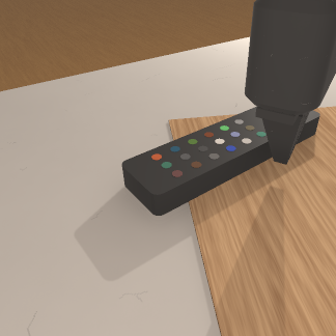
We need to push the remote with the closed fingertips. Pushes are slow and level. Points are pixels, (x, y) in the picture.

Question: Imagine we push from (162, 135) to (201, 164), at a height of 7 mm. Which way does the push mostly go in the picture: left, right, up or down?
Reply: right

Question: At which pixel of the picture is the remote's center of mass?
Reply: (230, 146)

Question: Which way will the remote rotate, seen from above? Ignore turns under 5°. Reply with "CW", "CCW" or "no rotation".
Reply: CCW
